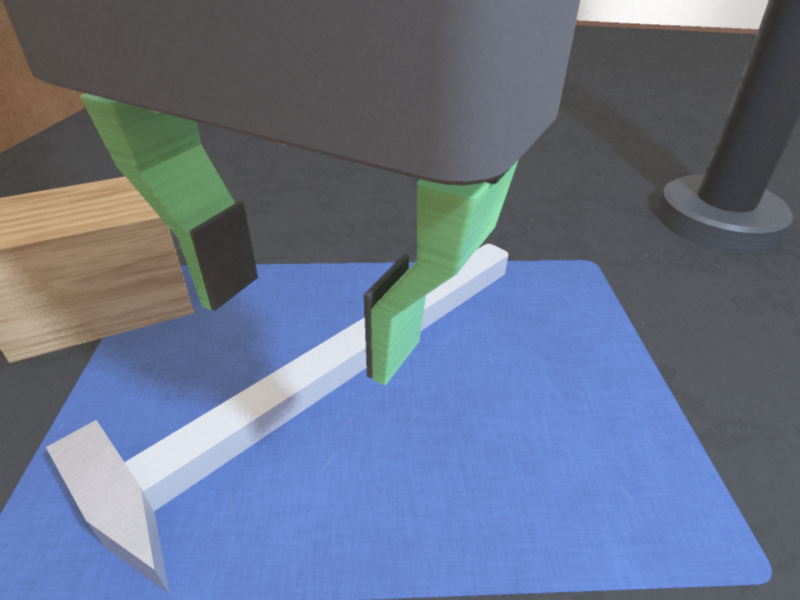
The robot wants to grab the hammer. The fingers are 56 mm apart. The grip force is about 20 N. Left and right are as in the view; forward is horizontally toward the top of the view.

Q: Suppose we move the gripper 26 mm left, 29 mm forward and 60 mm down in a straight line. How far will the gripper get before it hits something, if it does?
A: All the way
